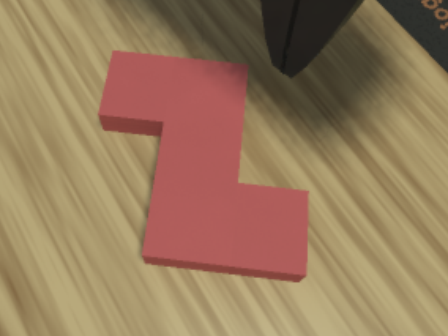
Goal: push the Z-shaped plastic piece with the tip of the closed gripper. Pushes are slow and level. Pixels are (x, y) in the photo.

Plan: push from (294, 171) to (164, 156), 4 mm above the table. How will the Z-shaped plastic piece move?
It slides along with almost no turn.
